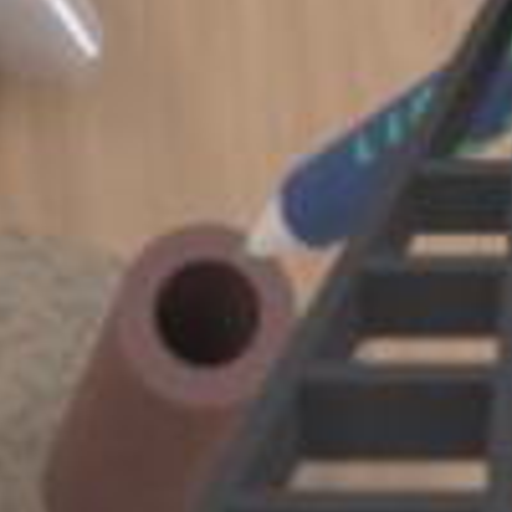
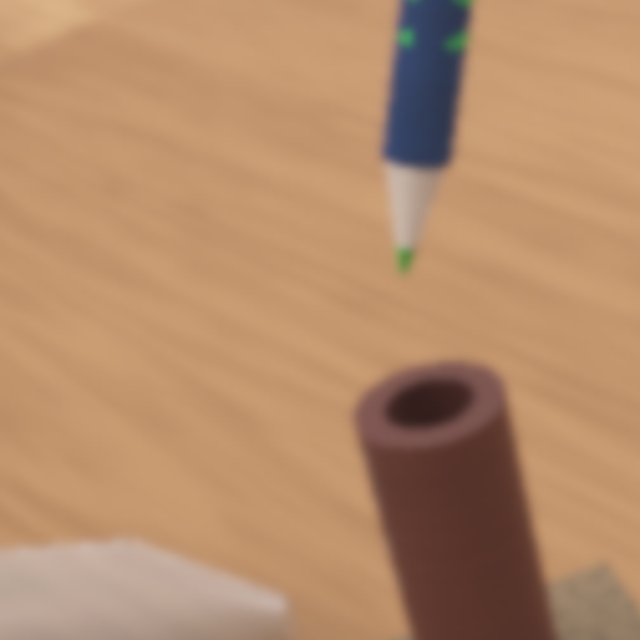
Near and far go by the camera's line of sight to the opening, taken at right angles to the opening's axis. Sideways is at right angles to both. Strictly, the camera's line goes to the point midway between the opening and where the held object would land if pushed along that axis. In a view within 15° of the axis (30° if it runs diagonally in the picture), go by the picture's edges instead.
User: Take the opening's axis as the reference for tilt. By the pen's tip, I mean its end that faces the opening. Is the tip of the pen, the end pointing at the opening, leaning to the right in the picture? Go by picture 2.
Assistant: No
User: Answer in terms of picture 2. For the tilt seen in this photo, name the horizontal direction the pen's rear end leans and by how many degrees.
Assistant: Right, 18°
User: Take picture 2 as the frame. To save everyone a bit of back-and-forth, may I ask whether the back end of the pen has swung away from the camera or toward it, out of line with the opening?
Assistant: Away
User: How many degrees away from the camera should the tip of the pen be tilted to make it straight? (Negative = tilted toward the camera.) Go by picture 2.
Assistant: 8°
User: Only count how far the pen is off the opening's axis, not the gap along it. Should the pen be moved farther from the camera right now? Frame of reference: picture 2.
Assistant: Yes
